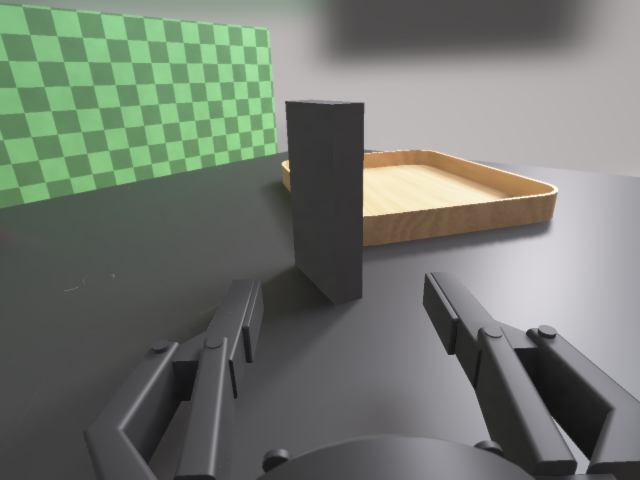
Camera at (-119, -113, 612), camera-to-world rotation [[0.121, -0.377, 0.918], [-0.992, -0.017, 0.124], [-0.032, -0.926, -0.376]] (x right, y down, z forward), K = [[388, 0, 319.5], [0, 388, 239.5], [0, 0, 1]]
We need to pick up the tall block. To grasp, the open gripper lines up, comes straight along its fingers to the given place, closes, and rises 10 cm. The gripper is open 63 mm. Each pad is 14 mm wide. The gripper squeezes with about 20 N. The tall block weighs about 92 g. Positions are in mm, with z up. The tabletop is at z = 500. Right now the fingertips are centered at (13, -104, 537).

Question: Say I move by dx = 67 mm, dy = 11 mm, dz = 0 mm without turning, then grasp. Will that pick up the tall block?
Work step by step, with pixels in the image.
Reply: Open fingertips: (275, 233) and (388, 228)
Their height above the table: 36 mm
Way in: clear.
The fingers overlap it by 19 mm from their tips.
Width at the pads: 21 mm
Once gripped, the pads press on it head-on.
Weight: about 92 g
Center of mass: (323, 198)
The pads can hold that.
Answer: Yes

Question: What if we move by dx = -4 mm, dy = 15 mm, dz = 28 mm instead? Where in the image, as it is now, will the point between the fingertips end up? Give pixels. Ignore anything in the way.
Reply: (301, 227)

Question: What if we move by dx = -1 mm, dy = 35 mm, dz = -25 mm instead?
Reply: (261, 342)
